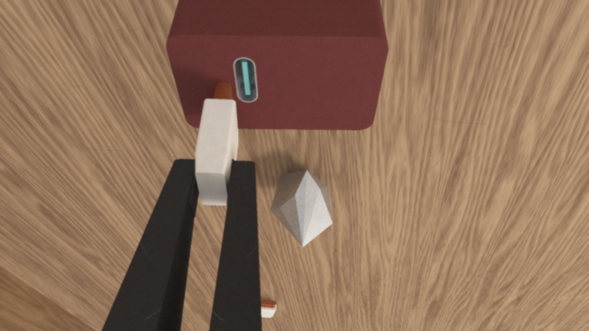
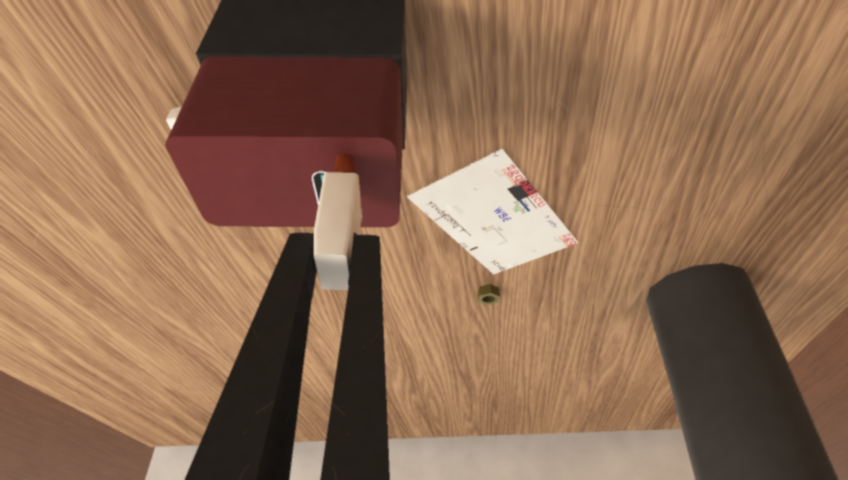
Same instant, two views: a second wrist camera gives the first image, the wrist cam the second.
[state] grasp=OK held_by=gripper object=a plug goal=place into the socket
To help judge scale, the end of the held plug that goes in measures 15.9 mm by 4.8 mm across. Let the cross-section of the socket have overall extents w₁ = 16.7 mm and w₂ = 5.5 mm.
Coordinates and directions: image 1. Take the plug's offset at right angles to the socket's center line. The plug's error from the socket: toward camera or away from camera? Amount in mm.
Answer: Away from camera, 9 mm.
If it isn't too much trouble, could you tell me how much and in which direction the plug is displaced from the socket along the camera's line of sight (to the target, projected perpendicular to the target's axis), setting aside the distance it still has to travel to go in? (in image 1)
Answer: 9 mm away from the camera
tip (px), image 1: (225, 100)
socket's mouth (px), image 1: (246, 80)
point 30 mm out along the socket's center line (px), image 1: (237, 161)
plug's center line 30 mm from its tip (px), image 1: (213, 180)
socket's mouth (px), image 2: (326, 192)
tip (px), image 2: (347, 173)
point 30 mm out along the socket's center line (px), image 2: (311, 279)
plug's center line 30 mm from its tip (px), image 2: (334, 262)
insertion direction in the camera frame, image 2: [0.00, -0.80, 0.61]
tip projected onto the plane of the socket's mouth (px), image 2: (347, 173)
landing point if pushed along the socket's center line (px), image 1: (225, 100)
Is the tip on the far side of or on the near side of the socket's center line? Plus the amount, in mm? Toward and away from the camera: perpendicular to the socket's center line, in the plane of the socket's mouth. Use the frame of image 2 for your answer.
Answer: near side, 9 mm
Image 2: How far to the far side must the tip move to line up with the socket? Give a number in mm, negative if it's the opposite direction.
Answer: 9
